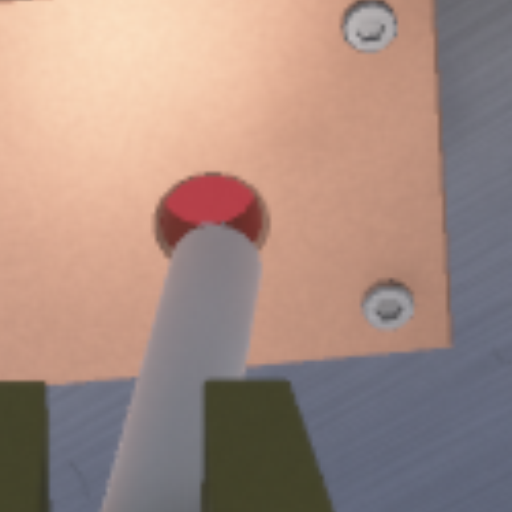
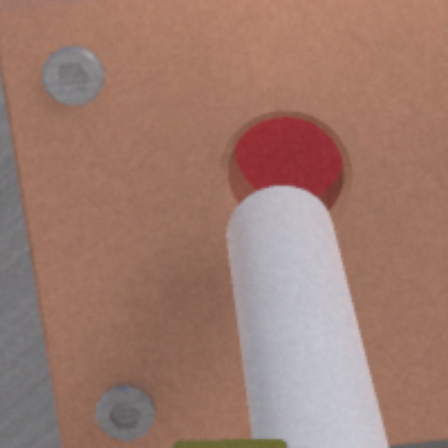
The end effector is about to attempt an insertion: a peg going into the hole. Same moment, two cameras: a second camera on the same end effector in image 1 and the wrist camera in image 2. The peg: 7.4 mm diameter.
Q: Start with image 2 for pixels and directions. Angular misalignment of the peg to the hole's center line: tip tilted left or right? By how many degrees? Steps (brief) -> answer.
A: Tip at (280, 234)
20 mm back along its center line: (306, 374)
If it were straight, that would be at (262, 337)
The difference has a component of 49.9 px right
At about 16.76 px/mm, that's 49.9 / 16.76 = 3.0 mm
Its back end leans asin(3.0 / 20) = 9° that way, so its tip points left
Answer: Left, 9 degrees

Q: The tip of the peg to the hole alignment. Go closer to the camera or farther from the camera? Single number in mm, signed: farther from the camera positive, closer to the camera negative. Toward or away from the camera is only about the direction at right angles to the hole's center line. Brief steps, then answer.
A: Image 2: tip at (280, 234), hole at (285, 175)
Image 1: tip at (215, 268), hole at (211, 224)
Let g be the gap along the axis, d the offset away from image 2's camera, and s the offset to the right in image 2
s ≈ 0.3 mm
In image 2 it looks 4.1 mm out along the axis: 0.28 g + 0.96 d = 4.1
In image 1 it looks 3.5 mm out along the axis: 0.49 g - 0.84 d - 0.23 s = 3.5
Solving: g = 9.7 mm, d = 1.4 mm
Answer: -1.4

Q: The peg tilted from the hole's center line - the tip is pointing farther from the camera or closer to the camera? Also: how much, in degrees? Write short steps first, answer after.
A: If it were straight, the peg would be seen about 18° from end-on
It's seen about 25° from end-on
Its back end leans 25 - 18 = 7° farther from the camera, so its tip points closer to the camera
Answer: Closer, 7 degrees
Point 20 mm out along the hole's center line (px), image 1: (221, 351)
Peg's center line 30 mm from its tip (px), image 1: (177, 439)
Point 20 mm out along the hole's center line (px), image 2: (270, 261)
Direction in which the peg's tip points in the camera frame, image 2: [-0.15, -0.38, 0.91]
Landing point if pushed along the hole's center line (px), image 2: (287, 194)
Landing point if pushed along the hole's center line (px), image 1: (211, 209)
